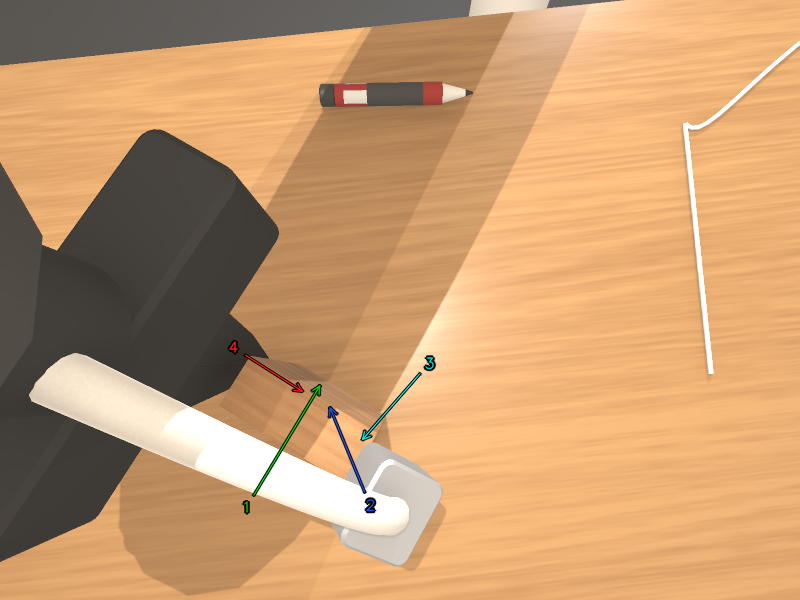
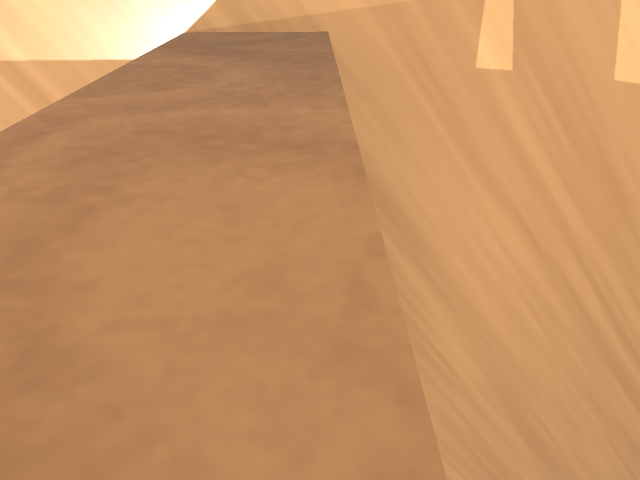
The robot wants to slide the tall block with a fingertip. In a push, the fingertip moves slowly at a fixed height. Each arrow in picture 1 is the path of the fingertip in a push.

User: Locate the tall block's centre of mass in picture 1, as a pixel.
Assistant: (318, 411)

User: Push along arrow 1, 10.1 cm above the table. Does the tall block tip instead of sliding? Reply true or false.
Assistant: true
